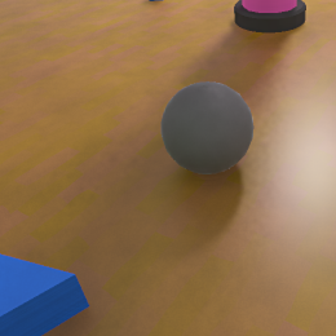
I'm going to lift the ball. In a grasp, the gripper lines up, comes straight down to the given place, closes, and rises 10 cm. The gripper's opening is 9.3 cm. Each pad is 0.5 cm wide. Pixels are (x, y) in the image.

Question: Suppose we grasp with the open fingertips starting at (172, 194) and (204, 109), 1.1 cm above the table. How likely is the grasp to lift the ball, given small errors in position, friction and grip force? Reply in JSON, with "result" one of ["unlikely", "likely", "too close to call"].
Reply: {"result": "likely"}
